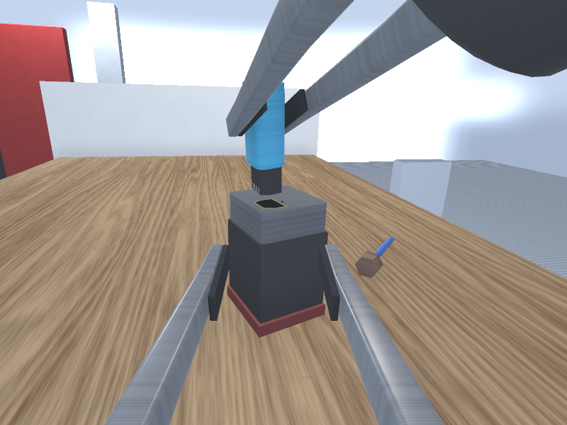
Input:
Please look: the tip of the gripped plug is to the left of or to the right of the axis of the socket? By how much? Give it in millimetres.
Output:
2.0 mm left

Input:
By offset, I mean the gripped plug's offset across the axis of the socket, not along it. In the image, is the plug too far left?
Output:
Yes

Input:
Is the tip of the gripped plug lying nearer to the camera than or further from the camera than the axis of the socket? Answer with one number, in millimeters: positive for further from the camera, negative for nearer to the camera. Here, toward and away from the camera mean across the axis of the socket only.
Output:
-3.2

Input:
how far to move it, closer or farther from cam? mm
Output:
farther, 3.2 mm

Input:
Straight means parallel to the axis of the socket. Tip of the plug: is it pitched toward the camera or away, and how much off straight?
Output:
Away, 9°

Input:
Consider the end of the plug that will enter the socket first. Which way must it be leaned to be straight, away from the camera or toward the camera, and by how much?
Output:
Toward the camera, 9°

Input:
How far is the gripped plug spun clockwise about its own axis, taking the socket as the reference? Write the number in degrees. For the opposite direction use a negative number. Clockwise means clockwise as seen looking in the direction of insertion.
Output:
3

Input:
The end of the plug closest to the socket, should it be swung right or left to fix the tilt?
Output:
It should be swung left.

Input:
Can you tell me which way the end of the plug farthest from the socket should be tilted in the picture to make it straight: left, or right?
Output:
Right

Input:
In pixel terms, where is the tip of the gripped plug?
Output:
(265, 189)

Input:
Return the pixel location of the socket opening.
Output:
(268, 203)

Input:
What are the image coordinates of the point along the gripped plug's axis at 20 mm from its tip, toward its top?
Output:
(264, 155)

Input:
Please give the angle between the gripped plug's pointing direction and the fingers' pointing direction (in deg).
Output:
58

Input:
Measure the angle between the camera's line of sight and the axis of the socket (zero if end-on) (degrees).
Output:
73

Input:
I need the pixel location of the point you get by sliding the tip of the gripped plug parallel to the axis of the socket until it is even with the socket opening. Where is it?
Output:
(265, 205)

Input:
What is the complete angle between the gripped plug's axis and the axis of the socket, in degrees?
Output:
9
